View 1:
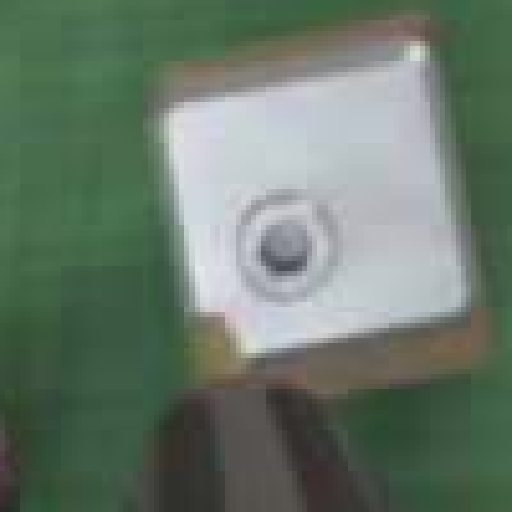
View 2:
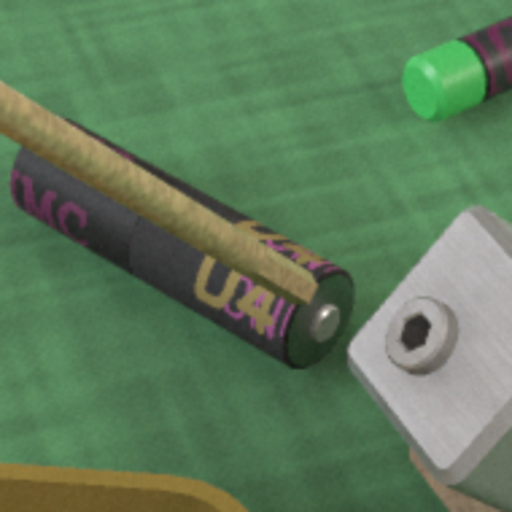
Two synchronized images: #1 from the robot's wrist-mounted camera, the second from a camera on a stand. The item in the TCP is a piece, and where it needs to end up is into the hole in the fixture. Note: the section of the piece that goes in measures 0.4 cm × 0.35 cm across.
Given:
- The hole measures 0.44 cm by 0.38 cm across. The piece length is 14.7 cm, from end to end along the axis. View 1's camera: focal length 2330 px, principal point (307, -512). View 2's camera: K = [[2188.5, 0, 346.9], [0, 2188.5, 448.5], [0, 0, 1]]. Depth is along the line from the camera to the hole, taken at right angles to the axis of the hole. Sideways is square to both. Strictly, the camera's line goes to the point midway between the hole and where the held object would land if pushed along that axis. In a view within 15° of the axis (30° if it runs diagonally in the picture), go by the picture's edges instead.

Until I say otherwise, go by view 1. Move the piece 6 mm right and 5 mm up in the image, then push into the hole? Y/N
No. Tilt the piece's rear end 4.4 degrees left and 4.6 degrees down in the image, pivoting on its tip. Twist it 12.0 degrees counterclockwise, as seen from its rear end. Then make that move, and push it straight in.
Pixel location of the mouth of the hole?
(284, 249)
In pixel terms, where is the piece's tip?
(209, 335)
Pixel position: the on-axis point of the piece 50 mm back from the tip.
(228, 425)
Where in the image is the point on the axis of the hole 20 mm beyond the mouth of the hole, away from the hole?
(278, 290)
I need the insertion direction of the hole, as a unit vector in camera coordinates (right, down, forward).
[0.01, 0.17, 0.99]
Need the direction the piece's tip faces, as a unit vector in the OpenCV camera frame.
[-0.06, 0.25, 0.97]
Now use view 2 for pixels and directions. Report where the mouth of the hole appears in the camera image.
(413, 331)
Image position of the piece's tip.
(303, 290)
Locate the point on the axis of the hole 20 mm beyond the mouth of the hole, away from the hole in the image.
(298, 269)
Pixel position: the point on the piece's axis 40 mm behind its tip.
(70, 150)
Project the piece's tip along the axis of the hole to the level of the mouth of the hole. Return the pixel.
(363, 322)
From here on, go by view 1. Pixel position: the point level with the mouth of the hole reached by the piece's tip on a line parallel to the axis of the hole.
(216, 310)
